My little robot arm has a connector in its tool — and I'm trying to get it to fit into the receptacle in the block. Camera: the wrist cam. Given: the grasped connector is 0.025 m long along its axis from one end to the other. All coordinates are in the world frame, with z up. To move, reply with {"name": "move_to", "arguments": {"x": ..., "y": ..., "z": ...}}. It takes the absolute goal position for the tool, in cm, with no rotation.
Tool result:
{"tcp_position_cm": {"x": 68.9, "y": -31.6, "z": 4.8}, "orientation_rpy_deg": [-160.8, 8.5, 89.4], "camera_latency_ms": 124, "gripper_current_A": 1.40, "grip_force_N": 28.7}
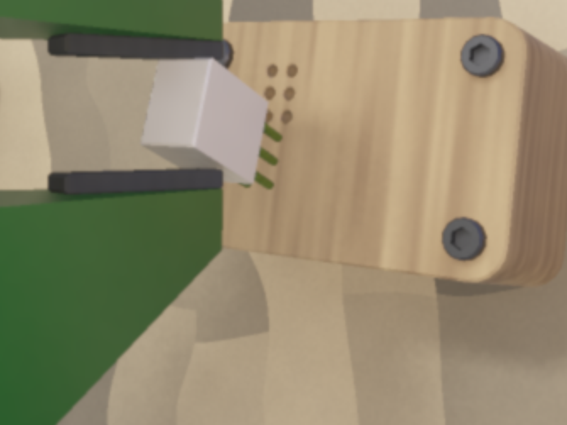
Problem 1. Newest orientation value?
[-160.8, 8.5, 89.4]
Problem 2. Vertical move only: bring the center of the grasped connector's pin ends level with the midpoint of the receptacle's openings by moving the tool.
{"name": "move_to", "arguments": {"x": 68.9, "y": -31.6, "z": 4.0}}
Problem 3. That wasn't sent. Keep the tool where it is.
{"name": "move_to", "arguments": {"x": 68.9, "y": -31.6, "z": 4.8}}
